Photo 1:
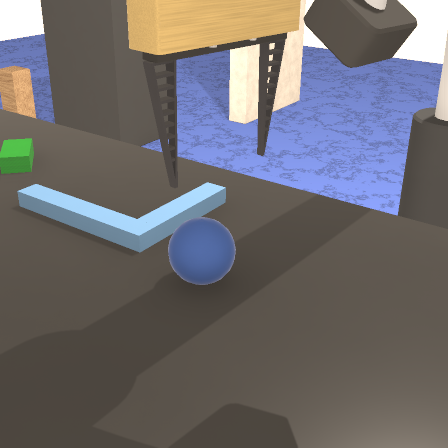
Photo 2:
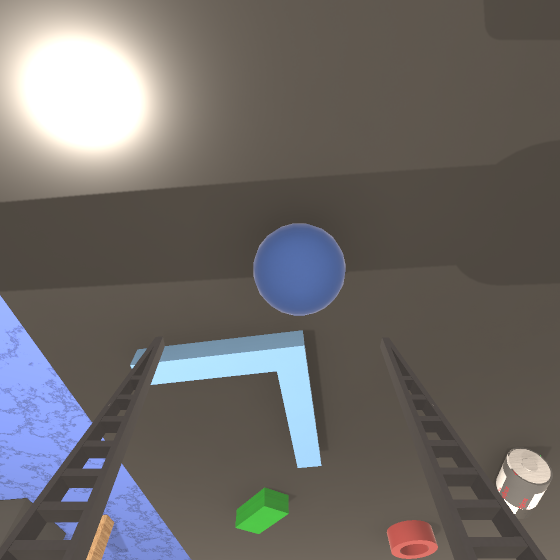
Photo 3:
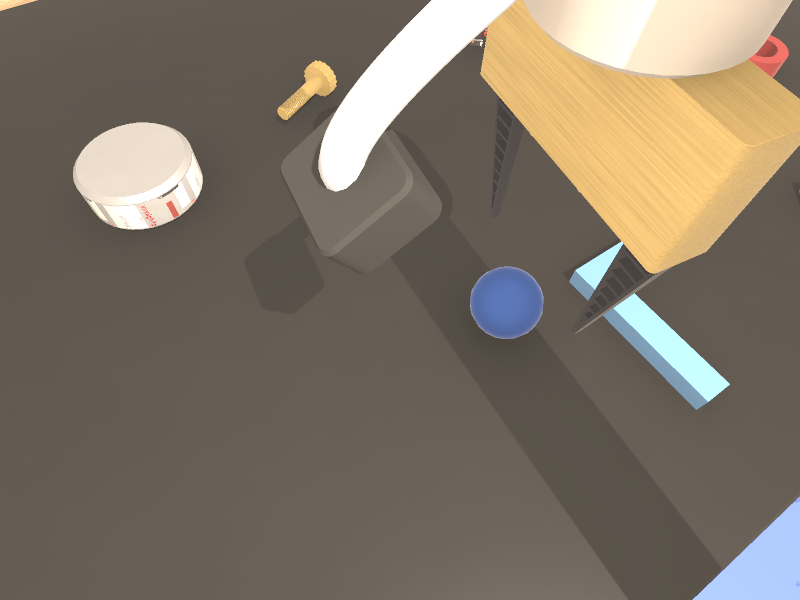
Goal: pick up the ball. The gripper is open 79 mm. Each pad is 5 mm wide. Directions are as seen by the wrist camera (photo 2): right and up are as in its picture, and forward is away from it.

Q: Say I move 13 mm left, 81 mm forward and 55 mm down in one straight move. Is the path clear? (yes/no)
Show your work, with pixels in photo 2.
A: Path of the gripper's tip: (273, 341) to (253, 409)
Height above the table: 81 mm to 44 mm
Nothing is in the way.
Answer: yes

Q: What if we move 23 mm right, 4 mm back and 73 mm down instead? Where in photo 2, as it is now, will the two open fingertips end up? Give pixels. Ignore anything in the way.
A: (225, 552) and (448, 550)

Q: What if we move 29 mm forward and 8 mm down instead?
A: (185, 348) and (362, 349)

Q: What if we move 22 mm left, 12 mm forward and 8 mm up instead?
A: (118, 315) and (316, 316)

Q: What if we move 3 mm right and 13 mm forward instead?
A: (182, 334) and (378, 335)
